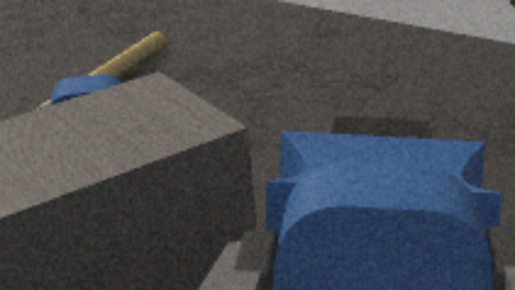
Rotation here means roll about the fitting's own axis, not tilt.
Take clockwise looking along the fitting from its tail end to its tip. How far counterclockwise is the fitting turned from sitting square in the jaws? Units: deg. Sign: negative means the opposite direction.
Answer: -4.4
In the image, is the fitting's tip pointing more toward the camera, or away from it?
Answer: Away
